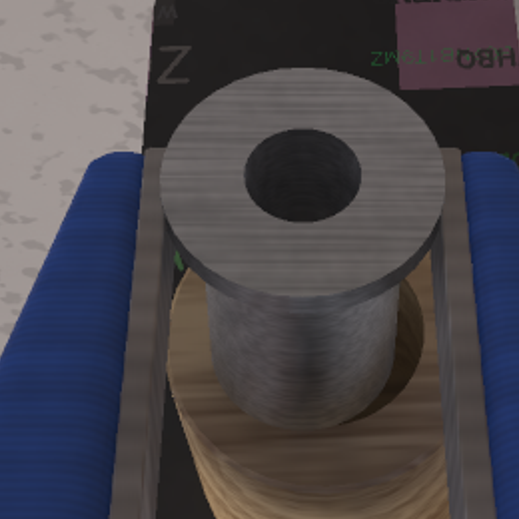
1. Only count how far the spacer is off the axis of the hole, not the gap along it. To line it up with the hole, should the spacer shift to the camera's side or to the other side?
the other side
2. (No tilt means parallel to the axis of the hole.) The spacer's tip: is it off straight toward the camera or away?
Toward, by 5°.
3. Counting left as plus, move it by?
-2 mm
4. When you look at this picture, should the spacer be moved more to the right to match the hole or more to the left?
right
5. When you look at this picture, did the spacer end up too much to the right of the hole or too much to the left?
left
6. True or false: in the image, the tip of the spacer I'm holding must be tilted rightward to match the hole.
True
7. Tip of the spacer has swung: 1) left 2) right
1
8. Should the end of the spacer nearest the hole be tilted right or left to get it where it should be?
right
